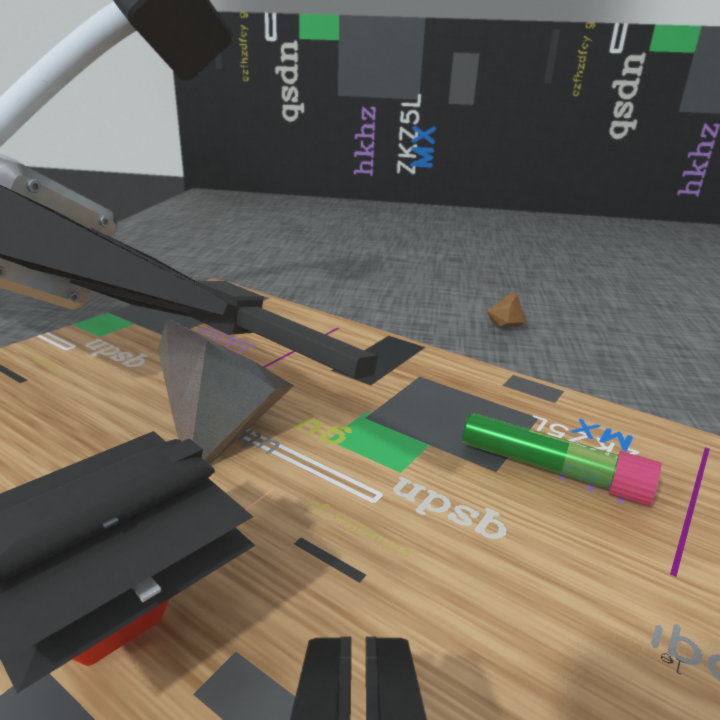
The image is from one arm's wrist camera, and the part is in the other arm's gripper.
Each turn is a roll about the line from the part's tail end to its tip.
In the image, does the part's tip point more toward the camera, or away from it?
Toward

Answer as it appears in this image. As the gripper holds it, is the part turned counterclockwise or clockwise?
Counterclockwise
